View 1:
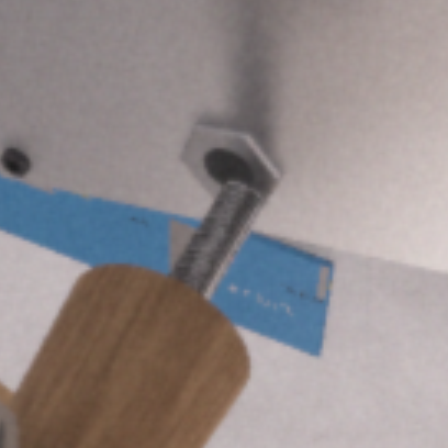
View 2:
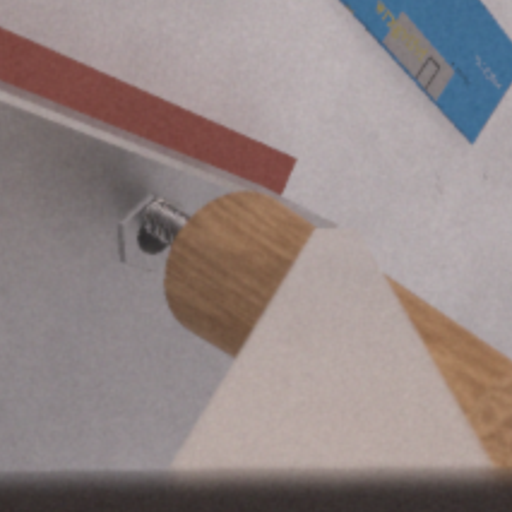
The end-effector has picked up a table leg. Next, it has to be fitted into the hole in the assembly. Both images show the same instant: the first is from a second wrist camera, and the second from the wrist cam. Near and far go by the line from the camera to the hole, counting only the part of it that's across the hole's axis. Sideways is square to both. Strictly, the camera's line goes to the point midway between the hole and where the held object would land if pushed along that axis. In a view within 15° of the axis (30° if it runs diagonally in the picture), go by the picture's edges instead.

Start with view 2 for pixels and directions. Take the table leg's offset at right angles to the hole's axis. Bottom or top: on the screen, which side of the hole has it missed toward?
top
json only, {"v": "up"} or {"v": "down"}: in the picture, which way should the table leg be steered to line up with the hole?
{"v": "down"}
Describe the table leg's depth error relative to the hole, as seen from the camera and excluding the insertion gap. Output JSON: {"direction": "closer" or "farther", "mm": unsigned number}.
{"direction": "closer", "mm": 2.6}
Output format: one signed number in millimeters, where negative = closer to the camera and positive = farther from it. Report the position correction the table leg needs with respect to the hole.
2.6
